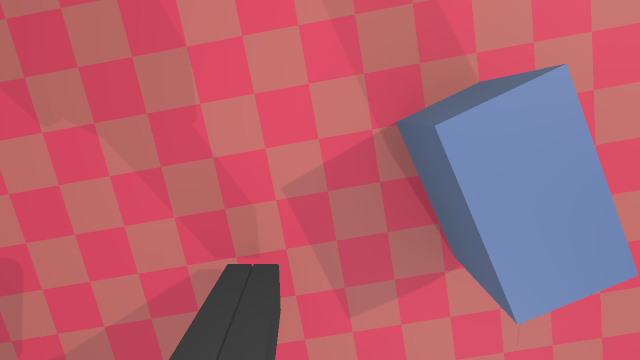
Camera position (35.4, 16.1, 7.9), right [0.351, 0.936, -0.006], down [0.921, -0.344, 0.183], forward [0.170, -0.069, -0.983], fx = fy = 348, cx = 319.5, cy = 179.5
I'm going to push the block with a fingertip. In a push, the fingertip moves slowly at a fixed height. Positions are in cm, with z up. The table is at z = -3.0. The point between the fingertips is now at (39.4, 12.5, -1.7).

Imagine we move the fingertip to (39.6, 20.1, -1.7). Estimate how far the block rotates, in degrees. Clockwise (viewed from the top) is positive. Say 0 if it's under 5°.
-40

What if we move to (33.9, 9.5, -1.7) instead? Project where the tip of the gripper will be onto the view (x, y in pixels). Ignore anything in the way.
(79, 148)
